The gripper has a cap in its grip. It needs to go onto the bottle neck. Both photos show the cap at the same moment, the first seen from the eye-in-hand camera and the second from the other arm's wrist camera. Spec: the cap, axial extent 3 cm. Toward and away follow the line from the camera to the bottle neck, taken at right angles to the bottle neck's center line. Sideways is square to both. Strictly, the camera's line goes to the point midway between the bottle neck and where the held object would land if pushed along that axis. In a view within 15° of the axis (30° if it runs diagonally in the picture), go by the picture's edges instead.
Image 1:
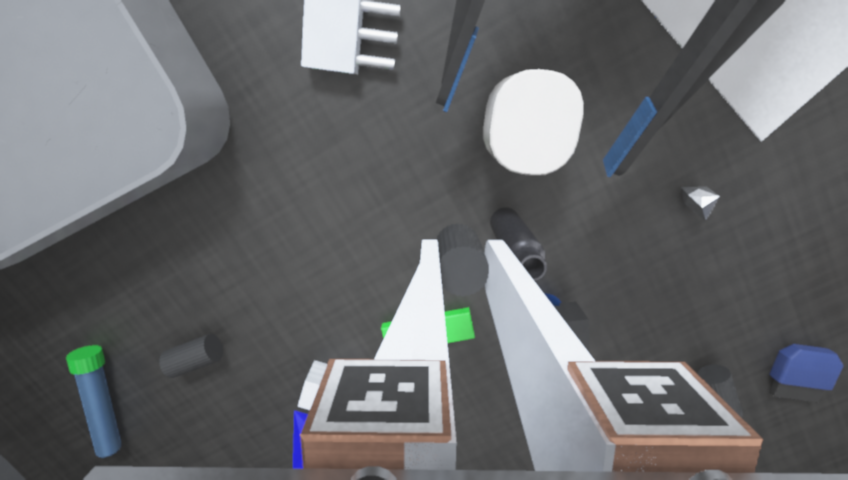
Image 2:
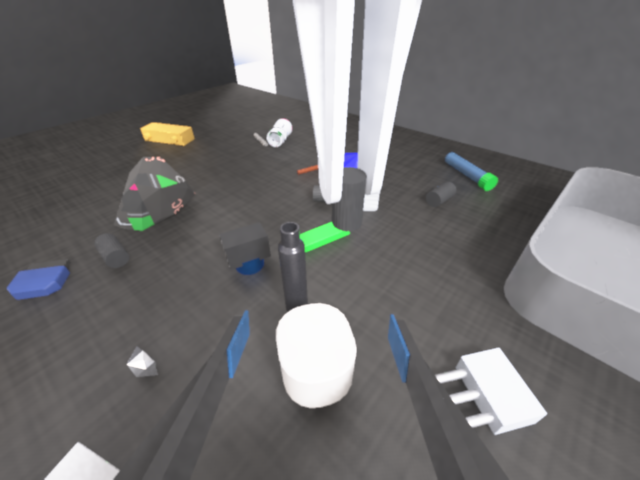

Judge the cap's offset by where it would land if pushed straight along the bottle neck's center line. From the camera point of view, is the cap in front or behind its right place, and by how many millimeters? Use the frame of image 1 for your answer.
In front, 22.0 mm

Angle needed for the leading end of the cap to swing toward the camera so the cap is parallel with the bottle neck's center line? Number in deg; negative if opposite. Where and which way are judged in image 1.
0
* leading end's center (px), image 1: (457, 244)
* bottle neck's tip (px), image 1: (533, 268)
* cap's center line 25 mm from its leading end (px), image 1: (462, 266)
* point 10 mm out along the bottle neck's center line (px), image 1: (538, 277)
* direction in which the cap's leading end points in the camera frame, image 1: [0.01, -0.28, 0.96]
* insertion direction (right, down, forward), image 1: [0.02, -0.29, 0.96]
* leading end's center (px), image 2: (346, 222)
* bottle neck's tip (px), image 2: (289, 227)
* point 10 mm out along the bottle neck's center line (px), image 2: (288, 213)
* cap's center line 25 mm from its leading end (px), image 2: (349, 183)
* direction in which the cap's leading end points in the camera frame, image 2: [0.01, 0.75, 0.66]
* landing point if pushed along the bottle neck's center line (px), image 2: (346, 227)
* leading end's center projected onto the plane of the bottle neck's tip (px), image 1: (456, 242)
